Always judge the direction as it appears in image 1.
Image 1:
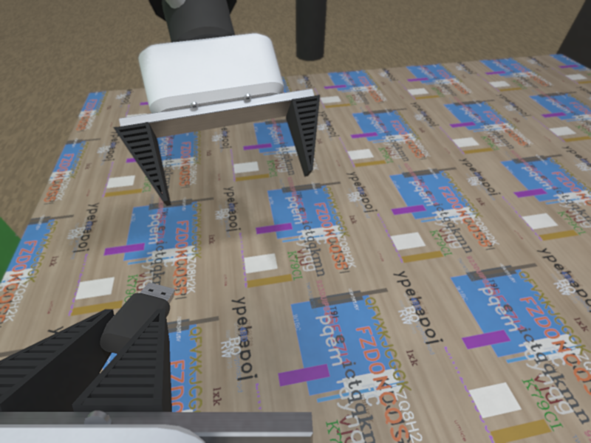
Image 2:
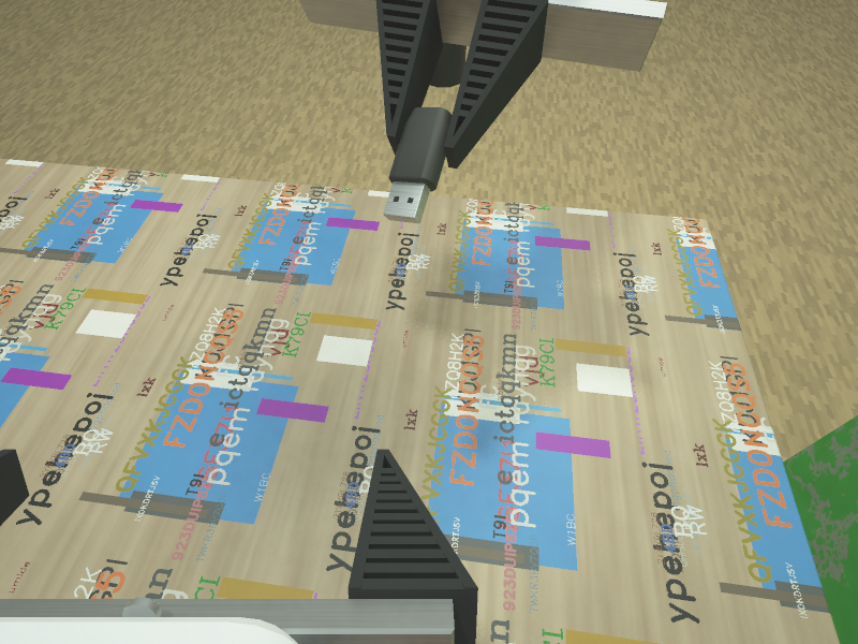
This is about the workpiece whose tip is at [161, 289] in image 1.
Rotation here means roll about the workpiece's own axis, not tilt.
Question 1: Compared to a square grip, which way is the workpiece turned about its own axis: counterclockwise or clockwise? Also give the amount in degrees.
17° clockwise
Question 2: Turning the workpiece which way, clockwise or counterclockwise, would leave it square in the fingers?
counterclockwise
